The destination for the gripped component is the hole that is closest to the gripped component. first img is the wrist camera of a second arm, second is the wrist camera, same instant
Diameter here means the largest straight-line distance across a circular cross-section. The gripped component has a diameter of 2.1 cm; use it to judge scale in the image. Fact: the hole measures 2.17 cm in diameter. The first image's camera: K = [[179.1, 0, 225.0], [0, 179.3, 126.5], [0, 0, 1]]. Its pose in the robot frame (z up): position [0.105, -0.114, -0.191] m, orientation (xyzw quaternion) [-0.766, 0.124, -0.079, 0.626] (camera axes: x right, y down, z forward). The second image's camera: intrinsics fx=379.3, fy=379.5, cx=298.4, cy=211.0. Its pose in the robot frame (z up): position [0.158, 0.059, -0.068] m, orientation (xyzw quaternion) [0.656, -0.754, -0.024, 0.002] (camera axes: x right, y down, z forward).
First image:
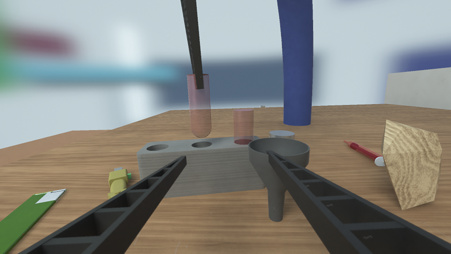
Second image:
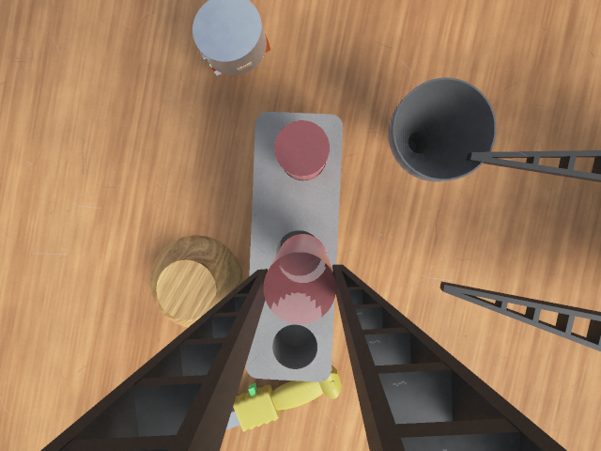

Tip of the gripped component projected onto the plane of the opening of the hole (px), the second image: (303, 252)
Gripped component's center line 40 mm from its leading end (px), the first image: (199, 98)
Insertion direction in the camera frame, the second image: [0.03, -0.04, 1.00]

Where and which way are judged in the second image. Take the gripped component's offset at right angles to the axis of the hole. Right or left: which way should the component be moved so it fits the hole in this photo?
left

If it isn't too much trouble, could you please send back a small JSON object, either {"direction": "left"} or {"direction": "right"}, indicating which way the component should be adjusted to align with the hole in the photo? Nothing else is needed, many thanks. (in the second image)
{"direction": "left"}
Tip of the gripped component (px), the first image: (201, 137)
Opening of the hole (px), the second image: (299, 253)
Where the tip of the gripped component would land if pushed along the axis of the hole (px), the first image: (202, 145)
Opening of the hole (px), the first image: (201, 144)
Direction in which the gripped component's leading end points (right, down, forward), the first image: [0.03, 0.98, 0.20]

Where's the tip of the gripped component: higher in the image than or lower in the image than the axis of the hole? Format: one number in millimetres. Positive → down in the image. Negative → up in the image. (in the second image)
-0.5

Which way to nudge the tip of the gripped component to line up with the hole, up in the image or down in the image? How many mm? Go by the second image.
Down, 0.5 mm
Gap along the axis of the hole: 8.2 mm
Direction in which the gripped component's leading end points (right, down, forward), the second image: [0.03, -0.04, 1.00]
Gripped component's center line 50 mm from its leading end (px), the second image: (300, 278)
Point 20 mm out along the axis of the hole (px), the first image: (200, 125)
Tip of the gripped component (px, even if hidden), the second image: (303, 254)
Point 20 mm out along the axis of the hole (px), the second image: (297, 260)
